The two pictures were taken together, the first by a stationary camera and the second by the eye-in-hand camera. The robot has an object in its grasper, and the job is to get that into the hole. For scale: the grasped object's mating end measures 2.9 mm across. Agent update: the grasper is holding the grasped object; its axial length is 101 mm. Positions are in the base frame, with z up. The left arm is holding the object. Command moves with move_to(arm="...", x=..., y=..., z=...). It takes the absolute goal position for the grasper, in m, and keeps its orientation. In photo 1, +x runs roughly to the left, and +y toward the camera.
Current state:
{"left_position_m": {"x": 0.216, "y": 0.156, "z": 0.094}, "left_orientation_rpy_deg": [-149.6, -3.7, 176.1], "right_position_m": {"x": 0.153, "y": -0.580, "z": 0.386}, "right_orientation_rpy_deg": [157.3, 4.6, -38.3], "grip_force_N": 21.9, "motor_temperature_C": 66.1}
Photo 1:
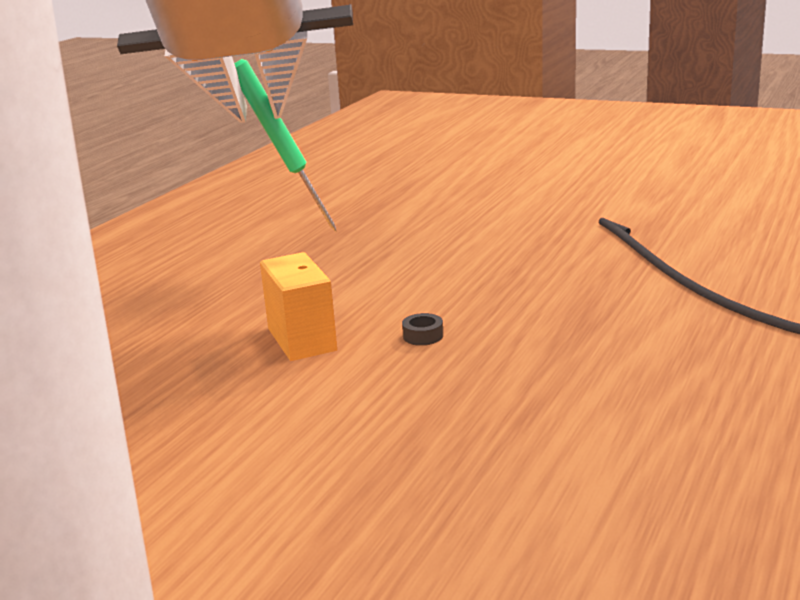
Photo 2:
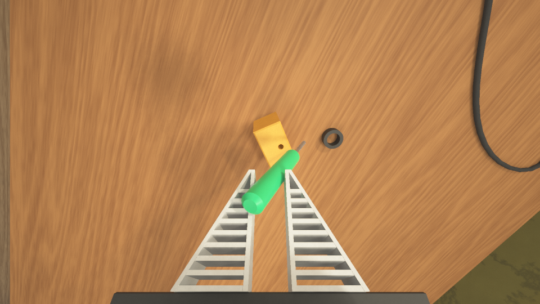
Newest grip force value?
21.9 N
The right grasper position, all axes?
{"x": 0.153, "y": -0.580, "z": 0.386}
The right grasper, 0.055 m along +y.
move_to(arm="right", x=0.153, y=-0.525, z=0.386)
